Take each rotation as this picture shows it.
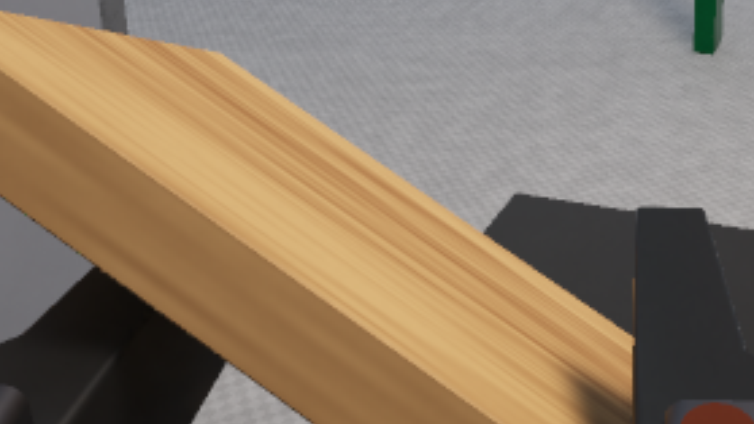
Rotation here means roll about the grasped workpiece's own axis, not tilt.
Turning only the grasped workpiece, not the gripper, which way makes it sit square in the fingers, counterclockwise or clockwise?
counterclockwise

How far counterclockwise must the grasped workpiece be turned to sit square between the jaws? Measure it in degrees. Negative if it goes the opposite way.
32
